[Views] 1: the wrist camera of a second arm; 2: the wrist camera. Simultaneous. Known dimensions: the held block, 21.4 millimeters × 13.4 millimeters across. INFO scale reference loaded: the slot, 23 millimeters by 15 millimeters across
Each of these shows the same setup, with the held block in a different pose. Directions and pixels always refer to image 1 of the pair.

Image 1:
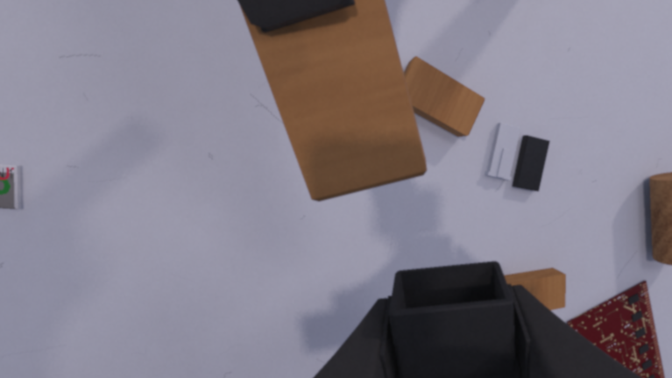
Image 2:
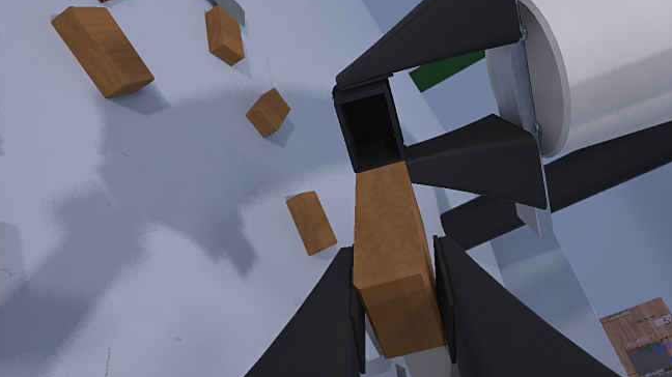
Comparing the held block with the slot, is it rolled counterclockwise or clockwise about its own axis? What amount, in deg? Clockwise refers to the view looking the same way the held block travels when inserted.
2° counterclockwise
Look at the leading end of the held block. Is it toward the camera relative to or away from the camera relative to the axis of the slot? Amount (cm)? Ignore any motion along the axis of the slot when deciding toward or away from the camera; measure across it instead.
0.0 cm
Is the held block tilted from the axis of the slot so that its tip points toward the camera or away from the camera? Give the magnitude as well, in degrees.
4° toward
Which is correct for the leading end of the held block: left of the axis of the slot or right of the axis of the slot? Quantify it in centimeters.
1.3 cm left
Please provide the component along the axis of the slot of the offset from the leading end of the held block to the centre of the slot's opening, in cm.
2.6

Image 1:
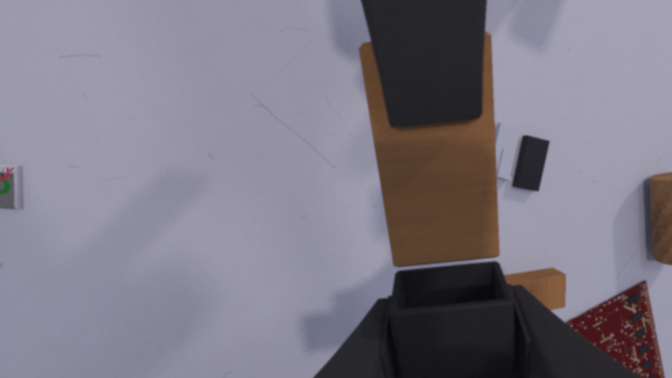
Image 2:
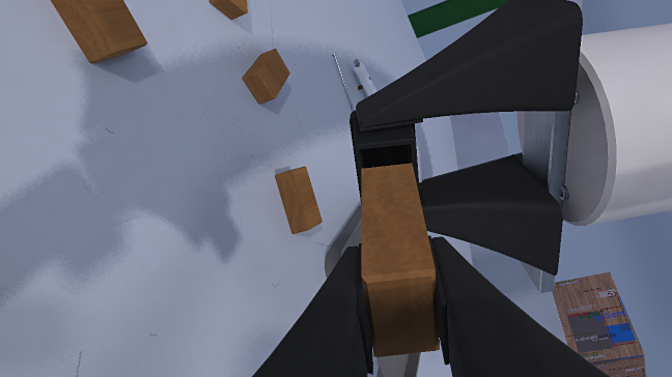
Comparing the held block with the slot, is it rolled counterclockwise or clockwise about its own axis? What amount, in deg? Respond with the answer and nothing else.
0°
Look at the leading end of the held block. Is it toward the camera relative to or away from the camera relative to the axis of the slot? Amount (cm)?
0.0 cm
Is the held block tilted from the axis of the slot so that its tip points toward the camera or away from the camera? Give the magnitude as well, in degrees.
0°
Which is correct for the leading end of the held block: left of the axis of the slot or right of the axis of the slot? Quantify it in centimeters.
0.0 cm
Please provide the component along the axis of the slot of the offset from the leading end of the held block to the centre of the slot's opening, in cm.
0.9

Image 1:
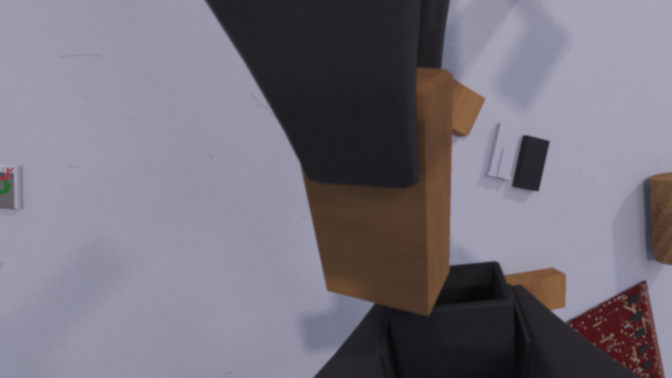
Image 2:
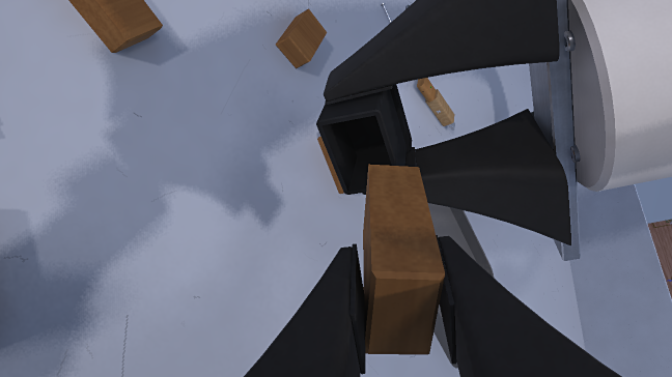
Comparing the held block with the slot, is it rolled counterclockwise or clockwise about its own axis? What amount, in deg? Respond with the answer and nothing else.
20° clockwise
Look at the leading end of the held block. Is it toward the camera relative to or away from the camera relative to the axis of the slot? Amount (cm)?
0.4 cm toward
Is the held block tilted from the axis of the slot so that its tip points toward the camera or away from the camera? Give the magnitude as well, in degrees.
10° away
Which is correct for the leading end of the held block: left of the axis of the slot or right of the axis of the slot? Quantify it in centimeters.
1.2 cm left
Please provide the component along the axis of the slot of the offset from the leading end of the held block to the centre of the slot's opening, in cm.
0.5

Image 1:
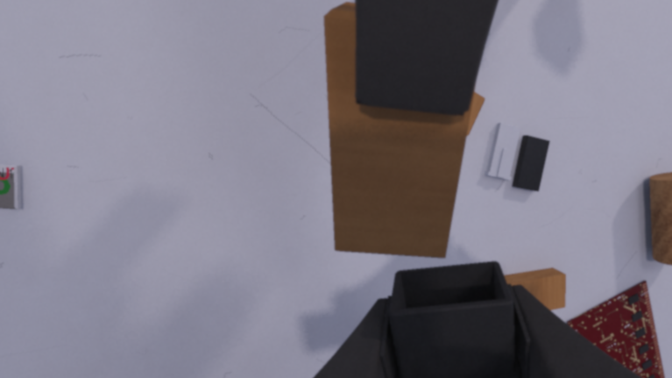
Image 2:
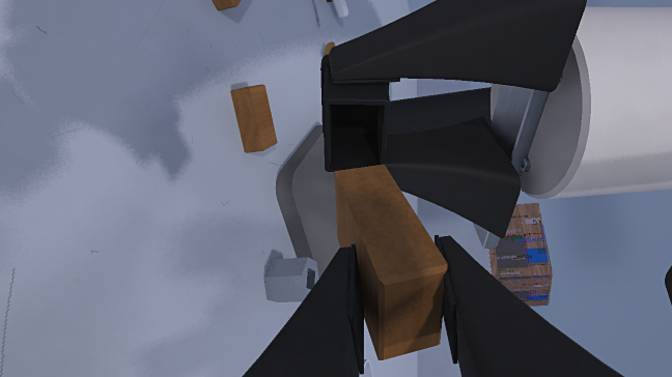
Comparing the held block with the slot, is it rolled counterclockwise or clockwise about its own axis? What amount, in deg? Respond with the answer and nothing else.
1° counterclockwise
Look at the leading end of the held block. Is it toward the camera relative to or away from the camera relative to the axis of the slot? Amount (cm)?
0.0 cm
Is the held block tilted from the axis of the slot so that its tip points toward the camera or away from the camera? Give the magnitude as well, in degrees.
14° away
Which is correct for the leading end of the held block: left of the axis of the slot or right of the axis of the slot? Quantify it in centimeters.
1.1 cm left
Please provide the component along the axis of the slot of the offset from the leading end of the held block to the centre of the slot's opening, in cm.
1.4
